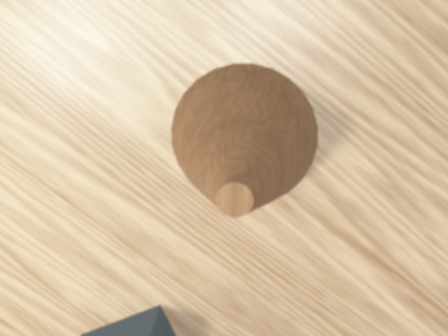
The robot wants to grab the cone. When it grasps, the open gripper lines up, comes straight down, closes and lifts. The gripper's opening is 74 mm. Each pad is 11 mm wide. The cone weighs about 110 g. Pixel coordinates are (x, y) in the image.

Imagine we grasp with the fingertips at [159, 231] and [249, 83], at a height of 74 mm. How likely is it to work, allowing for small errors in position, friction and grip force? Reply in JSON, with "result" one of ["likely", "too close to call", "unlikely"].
{"result": "unlikely"}
